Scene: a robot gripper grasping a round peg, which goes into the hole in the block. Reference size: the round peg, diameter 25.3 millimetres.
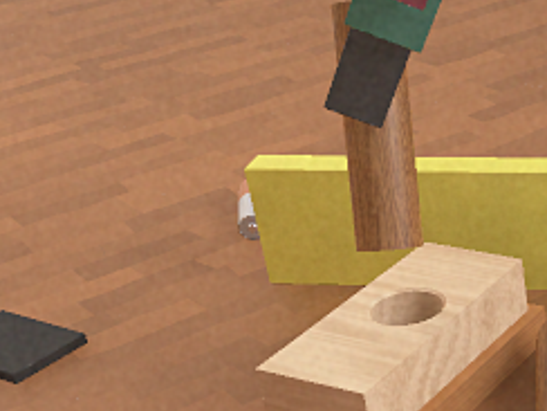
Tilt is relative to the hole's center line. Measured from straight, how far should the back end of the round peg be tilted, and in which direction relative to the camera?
22°, toward the camera
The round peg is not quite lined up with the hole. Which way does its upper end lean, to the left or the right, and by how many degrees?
To the right, 4°
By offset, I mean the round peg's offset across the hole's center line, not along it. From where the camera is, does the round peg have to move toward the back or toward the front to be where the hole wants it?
back
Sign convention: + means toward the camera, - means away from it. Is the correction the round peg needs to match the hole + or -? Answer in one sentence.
The correction is -.
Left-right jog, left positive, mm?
-2 mm
